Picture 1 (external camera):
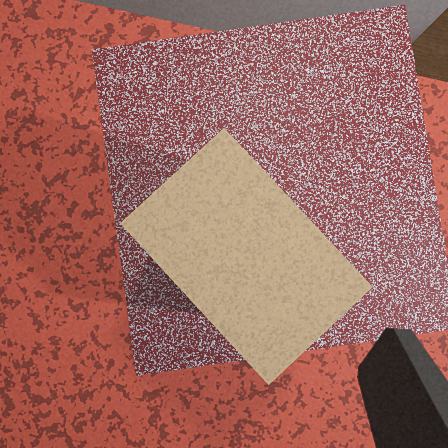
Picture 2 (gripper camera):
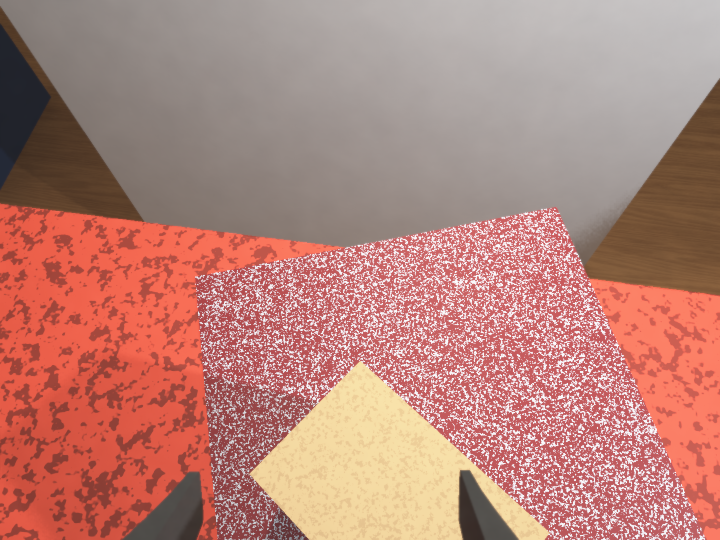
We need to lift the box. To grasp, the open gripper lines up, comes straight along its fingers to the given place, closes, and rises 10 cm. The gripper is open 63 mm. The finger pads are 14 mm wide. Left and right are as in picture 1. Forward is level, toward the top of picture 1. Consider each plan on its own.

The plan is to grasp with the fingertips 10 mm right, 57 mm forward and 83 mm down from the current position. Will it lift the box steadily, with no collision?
No.

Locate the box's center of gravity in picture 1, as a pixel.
(240, 248)

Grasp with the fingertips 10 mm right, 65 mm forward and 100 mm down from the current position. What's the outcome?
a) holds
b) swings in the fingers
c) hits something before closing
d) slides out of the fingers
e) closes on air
d
